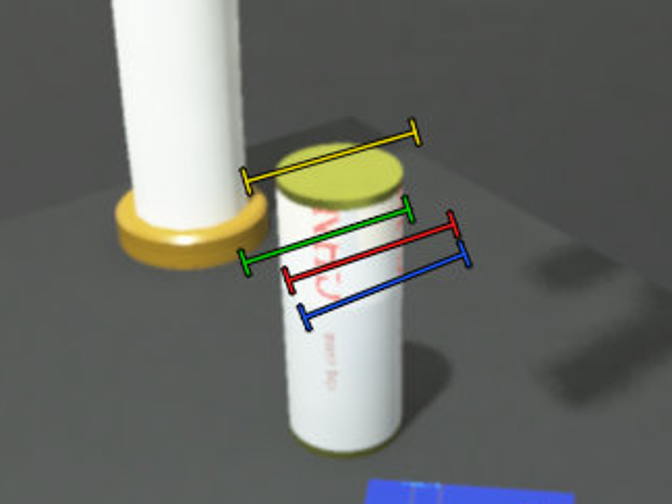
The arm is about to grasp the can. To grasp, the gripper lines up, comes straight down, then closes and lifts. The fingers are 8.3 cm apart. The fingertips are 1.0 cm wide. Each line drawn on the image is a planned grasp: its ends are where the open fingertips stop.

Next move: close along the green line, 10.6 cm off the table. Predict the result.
It's held firmly, and lifts cleanly.
